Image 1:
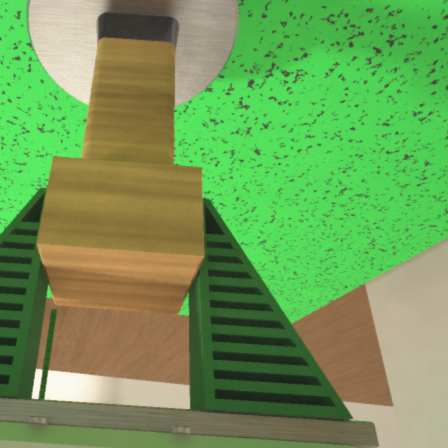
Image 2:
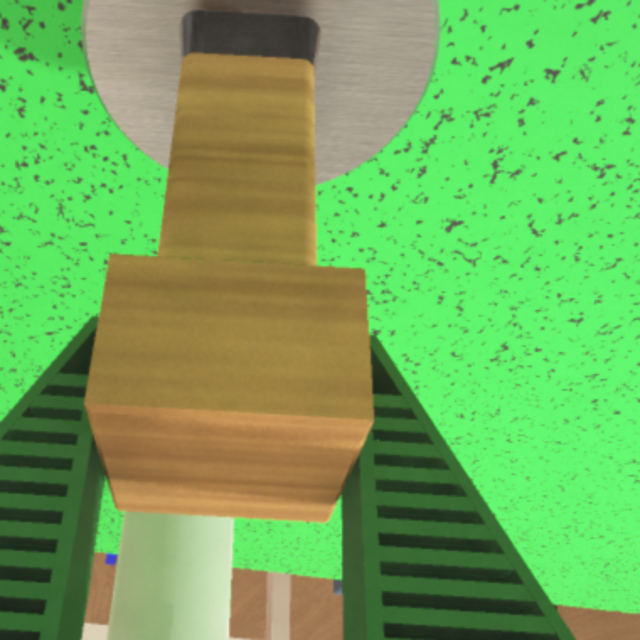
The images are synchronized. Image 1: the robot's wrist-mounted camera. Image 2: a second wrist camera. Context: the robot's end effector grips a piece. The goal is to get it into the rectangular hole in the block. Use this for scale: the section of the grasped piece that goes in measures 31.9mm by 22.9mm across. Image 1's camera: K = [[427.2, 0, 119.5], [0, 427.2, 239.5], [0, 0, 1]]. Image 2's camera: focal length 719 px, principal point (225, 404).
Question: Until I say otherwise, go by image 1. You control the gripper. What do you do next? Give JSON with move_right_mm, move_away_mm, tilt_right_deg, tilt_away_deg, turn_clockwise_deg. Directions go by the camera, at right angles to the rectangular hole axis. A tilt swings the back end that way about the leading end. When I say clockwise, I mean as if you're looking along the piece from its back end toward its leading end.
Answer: {"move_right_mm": 0.0, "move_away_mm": 0.0, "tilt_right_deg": 0, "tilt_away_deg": 0, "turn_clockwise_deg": 0}
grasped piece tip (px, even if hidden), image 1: (135, 61)
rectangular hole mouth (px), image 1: (136, 42)
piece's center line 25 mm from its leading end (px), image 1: (132, 103)
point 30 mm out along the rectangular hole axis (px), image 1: (133, 89)
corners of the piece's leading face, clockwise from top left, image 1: (100, 37), (173, 43), (166, 83), (101, 78)
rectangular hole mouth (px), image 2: (248, 61)
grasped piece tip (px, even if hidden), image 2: (246, 94)
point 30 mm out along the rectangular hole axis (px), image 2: (242, 141)
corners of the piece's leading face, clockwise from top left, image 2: (186, 53), (310, 61), (299, 131), (188, 124)
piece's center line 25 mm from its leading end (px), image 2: (242, 165)
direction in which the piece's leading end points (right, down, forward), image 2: [0.05, -0.87, 0.49]
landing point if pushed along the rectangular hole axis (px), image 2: (248, 61)
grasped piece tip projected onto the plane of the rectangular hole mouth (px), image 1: (136, 42)
